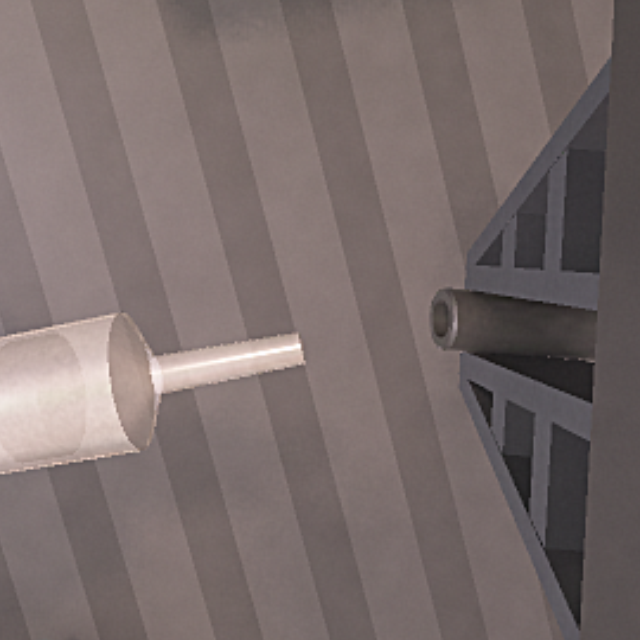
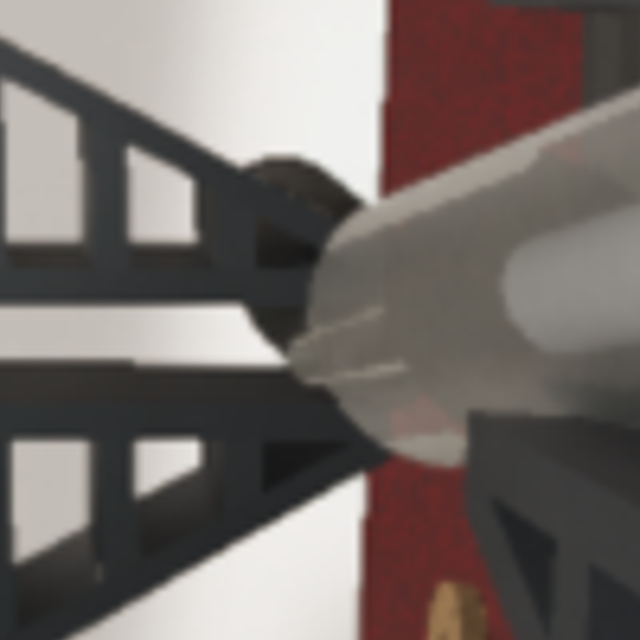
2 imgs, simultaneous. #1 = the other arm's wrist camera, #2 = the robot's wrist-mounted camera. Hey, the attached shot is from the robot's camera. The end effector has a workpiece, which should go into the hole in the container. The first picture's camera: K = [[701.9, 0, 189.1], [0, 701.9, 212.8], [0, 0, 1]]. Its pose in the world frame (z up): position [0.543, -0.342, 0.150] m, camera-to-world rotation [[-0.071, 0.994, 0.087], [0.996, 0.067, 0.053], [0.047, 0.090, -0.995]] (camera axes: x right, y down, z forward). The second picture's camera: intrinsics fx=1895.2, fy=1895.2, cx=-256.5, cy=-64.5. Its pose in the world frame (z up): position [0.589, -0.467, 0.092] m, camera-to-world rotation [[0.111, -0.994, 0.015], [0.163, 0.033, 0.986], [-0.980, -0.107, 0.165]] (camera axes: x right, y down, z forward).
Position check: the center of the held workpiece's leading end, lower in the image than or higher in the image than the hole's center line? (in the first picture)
Lower
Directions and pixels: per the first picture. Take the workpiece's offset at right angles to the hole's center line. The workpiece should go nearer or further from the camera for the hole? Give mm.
Further, 7.5 mm.
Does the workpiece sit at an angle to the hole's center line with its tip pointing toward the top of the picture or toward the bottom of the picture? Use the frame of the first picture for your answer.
Up
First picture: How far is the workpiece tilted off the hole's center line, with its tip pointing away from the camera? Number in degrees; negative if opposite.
-18
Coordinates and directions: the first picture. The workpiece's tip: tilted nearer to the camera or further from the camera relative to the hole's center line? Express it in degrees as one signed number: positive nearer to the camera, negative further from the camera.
18
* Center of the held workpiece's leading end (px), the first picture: (302, 347)
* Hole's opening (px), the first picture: (440, 318)
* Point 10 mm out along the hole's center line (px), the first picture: (366, 313)
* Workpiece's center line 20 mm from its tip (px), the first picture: (141, 378)
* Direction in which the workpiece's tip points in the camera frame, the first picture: [0.96, -0.22, -0.19]
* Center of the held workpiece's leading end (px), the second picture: (312, 359)
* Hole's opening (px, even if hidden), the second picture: (386, 360)
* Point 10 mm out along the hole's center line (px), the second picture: (406, 386)
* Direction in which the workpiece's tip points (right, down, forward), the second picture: [-0.09, 0.31, 0.95]
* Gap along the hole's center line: 20.1 mm
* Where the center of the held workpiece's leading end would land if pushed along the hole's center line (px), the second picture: (285, 311)
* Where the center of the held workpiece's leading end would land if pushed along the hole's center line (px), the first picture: (467, 358)
